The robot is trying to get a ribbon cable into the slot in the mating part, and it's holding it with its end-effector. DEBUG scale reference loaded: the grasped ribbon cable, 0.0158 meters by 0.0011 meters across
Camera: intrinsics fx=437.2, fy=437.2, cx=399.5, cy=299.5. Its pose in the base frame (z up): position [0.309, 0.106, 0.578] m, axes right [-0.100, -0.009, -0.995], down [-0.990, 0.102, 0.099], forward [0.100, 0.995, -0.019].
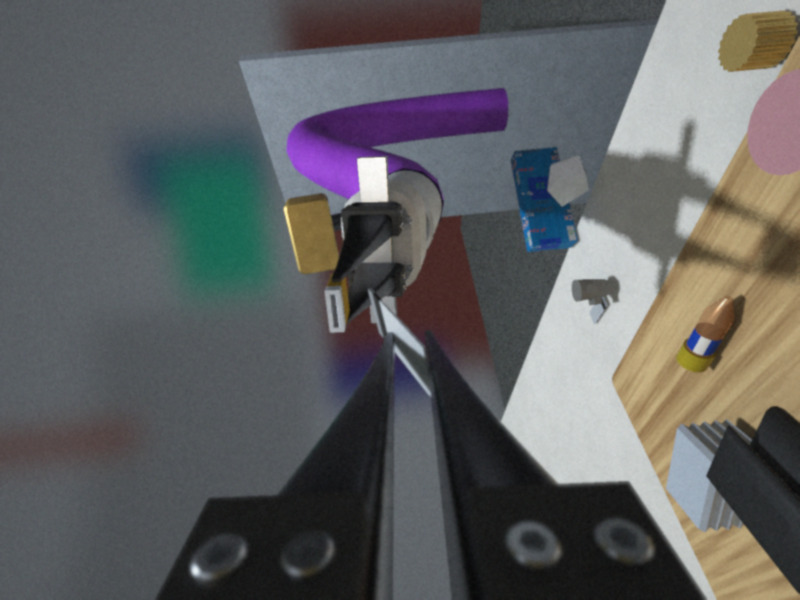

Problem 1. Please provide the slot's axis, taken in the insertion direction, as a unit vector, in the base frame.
[0.49, 0.87, -0.05]

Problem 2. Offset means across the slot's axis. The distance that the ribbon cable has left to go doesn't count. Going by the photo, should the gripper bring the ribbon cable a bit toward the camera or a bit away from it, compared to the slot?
A bit away from the camera, 34.8 mm.

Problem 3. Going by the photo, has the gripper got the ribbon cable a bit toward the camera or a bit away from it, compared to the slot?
A bit toward the camera, 34.8 mm.

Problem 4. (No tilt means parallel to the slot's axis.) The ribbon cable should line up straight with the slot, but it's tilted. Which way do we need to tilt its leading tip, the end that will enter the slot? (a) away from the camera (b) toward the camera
b

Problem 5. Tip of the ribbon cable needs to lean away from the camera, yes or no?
No

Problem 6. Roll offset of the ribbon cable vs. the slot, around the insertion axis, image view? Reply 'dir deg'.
ccw 9

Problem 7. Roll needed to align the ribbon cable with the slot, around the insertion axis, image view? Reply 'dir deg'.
cw 9

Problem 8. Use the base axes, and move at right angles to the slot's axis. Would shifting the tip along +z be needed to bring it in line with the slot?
yes

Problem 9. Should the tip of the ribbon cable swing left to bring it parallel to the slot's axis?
no

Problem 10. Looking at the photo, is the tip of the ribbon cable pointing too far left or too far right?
It's pointing too far left.

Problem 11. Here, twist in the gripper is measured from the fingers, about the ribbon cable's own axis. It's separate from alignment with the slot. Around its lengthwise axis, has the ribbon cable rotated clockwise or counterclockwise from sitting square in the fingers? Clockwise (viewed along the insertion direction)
counterclockwise

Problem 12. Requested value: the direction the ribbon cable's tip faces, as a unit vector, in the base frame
[0.47, 0.82, 0.31]

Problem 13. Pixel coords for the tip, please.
(375, 310)

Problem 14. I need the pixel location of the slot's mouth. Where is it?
(334, 311)

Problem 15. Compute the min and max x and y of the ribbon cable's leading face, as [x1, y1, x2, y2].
[367, 287, 382, 332]

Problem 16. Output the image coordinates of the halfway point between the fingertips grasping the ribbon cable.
(409, 337)

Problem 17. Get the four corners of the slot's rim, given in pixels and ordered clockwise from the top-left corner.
(330, 295), (335, 294), (339, 327), (334, 328)

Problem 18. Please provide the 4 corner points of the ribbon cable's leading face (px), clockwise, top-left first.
(367, 289), (371, 287), (382, 331), (379, 332)

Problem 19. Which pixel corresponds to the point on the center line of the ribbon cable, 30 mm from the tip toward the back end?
(413, 355)

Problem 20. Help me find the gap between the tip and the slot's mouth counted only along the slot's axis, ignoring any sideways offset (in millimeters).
62.7 mm

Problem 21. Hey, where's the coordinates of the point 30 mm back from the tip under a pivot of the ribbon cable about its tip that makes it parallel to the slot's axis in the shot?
(369, 362)

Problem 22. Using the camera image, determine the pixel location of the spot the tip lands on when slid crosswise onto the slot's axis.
(310, 391)

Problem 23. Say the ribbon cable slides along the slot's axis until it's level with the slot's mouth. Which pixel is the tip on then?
(382, 250)

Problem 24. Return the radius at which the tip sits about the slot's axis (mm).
37.8 mm
